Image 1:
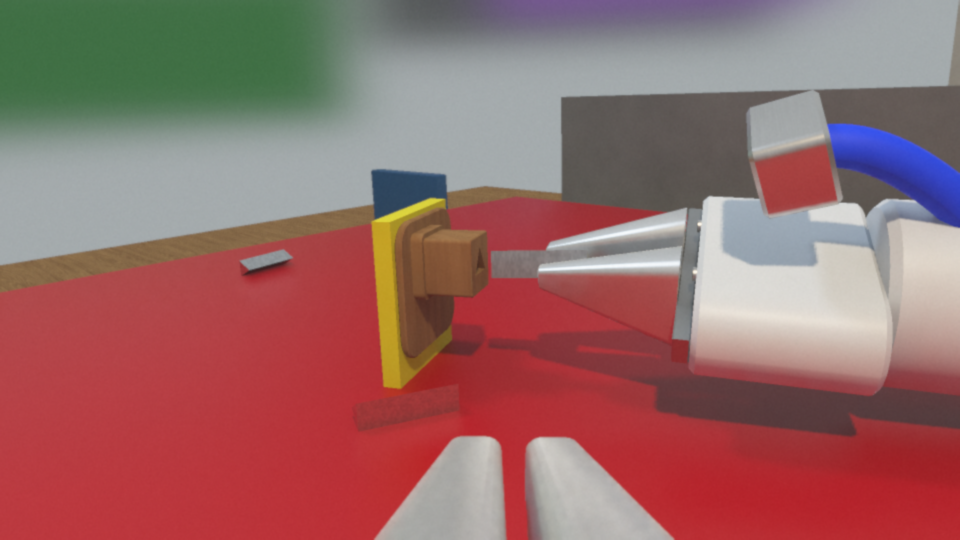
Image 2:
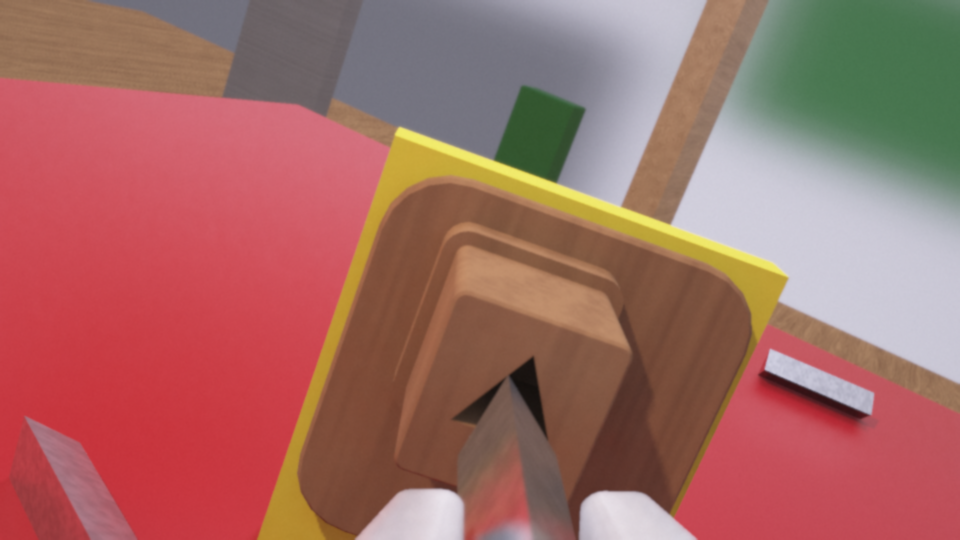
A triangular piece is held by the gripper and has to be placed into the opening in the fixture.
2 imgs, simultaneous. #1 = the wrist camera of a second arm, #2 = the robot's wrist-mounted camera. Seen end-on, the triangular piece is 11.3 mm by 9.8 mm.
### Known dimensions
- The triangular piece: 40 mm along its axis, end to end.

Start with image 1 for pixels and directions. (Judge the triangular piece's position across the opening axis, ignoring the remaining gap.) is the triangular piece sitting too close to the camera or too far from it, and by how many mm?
too close to the camera, 0.9 mm
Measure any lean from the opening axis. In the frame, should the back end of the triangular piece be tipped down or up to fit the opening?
down
